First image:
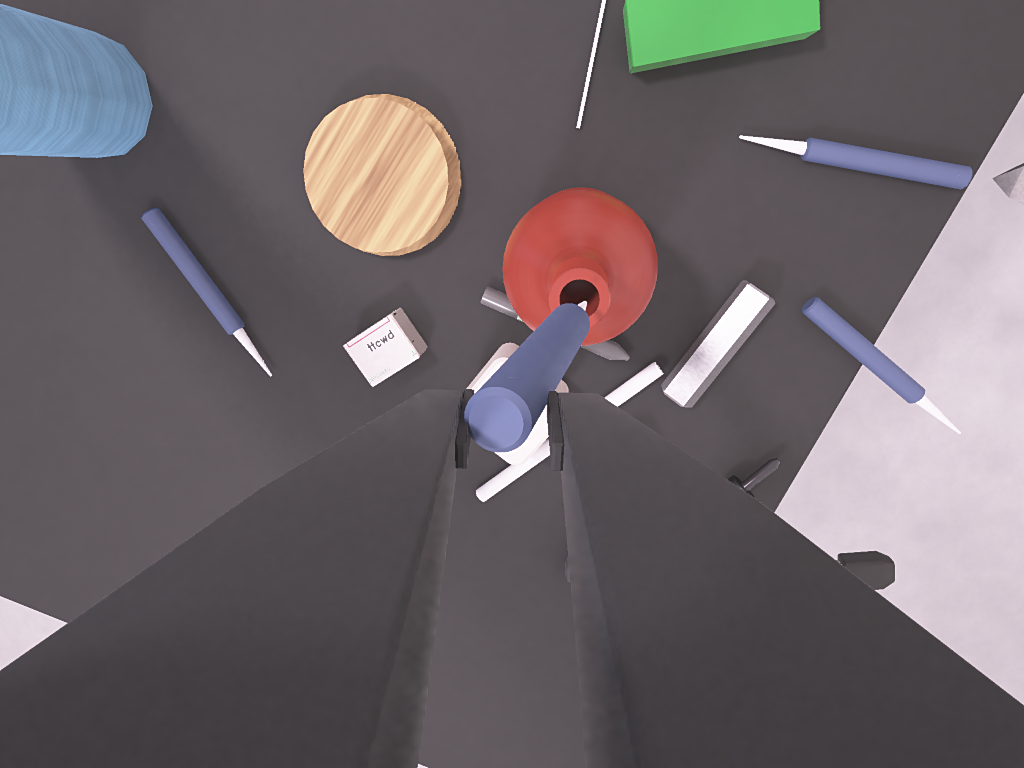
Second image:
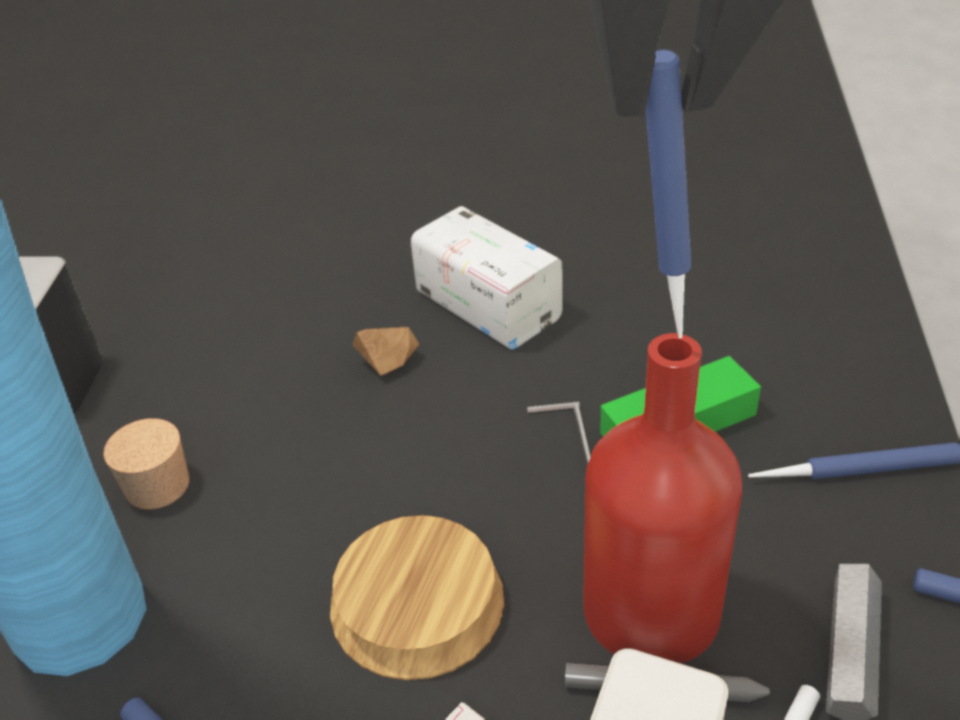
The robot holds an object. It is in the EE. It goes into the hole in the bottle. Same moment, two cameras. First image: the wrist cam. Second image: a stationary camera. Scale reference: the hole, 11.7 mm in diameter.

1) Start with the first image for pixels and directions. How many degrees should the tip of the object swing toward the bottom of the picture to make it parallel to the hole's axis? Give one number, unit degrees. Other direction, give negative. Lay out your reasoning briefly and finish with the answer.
Tip at (584, 302)
50 mm back along its center line: (556, 341)
If it were straight, that would be at (587, 344)
The difference has a component of 1.2 px toward the top of the picture
At about 4.6 px/mm, that's 1.2 / 4.6 = 0.3 mm
Its back end leans asin(0.3 / 50) = 0° that way
=> 0
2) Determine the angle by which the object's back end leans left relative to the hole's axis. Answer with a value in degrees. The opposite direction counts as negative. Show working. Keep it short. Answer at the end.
Tip at (584, 302)
50 mm back along its center line: (556, 341)
If it were straight, that would be at (587, 344)
The difference has a component of 31.1 px left
At about 4.74 px/mm, that's 31.1 / 4.74 = 6.6 mm
Its back end leans asin(6.6 / 50) = 8° that way, so its tip points right
=> +8
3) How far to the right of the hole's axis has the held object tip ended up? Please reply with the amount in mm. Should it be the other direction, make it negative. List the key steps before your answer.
Tip at (584, 302), hole at (579, 299)
Gap along the axis ≈ 5.2 mm
Pushed straight in, it lands at (584, 299)
Its miss has a component of 5.4 px right
Scale that way ≈ 3.49 px/mm
Offset = 5.4 / 3.49 = 1.5 mm
=> +1.5
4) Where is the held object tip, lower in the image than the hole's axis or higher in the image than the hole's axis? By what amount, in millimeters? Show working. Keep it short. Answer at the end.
Tip at (584, 302), hole at (579, 299)
Gap along the axis ≈ 5.2 mm
Pushed straight in, it lands at (584, 299)
Its miss has a component of 0.3 px toward the bottom of the picture
Scale that way ≈ 3.44 px/mm
Offset = 0.3 / 3.44 = 0.1 mm
=> 0.1 mm lower
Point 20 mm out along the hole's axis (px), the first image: (579, 312)
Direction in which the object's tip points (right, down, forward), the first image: [0.23, -0.28, 0.93]
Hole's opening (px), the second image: (674, 349)
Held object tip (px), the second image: (680, 337)
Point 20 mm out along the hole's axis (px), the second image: (679, 303)
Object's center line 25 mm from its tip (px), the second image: (676, 279)
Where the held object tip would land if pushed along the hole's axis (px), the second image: (679, 348)
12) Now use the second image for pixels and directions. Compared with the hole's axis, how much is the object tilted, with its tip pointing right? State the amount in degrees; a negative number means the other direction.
+7
